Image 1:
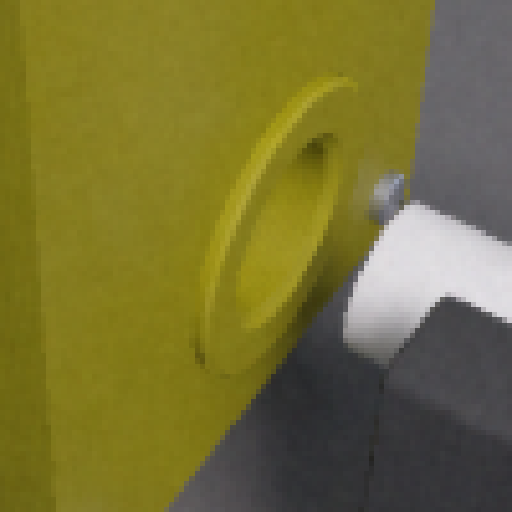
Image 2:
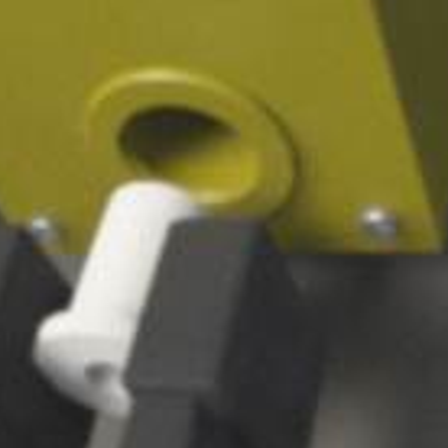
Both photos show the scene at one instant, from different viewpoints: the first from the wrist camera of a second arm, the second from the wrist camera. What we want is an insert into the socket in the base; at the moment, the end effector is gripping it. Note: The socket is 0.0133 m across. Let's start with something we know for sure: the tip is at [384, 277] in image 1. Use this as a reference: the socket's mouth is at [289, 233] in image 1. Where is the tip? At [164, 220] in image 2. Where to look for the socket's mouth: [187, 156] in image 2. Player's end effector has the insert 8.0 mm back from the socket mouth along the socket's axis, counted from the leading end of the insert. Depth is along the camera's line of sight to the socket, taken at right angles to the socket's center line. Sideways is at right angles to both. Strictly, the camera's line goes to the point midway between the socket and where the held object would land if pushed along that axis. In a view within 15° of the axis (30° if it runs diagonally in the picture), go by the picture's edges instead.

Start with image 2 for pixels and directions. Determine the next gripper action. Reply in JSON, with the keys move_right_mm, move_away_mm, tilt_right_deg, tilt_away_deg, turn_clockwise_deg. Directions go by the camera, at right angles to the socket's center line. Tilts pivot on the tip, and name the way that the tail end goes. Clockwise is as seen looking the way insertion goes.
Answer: {"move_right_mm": 0.0, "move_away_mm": 0.0, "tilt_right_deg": 0, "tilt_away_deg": 0, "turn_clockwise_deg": 0}
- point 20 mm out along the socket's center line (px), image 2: [129, 328]
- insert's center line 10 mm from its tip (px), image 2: [134, 309]
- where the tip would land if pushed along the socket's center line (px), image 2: [187, 156]
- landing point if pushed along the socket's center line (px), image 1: [289, 233]
